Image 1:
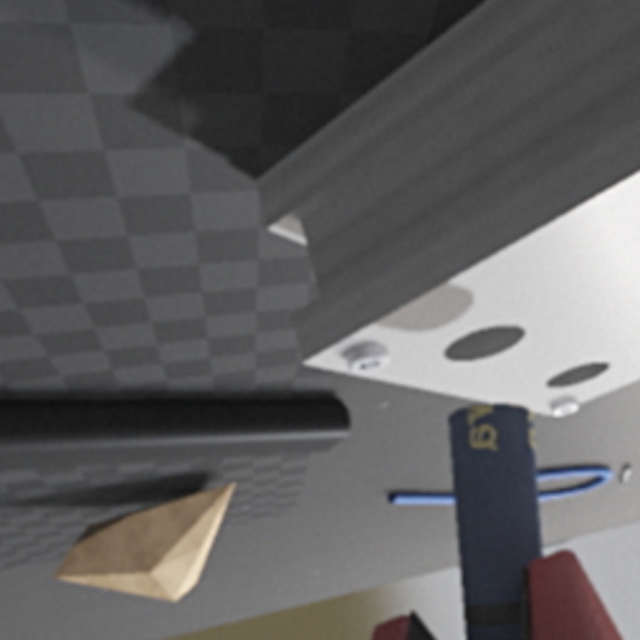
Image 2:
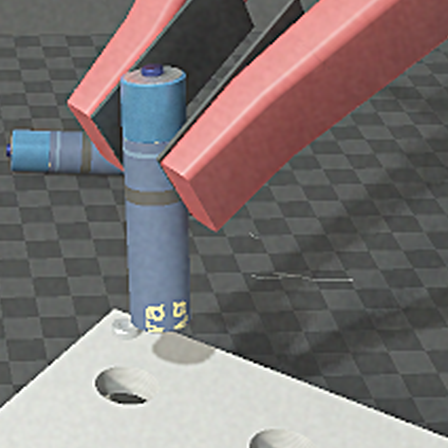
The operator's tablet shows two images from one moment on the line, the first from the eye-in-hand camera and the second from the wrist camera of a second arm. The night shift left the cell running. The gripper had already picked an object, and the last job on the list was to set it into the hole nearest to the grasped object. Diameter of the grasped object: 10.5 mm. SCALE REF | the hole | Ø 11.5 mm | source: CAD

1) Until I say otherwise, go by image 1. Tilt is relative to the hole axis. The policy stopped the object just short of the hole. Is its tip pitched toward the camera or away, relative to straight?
Its tip is pitched toward the camera.
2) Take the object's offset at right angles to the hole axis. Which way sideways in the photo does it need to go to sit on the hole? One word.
right
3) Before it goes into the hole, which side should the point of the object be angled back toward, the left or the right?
It should be angled back toward the left.
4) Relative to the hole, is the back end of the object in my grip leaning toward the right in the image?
No
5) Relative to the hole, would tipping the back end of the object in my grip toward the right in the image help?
Yes
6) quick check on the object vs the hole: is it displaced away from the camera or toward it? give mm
toward the camera, 6.9 mm
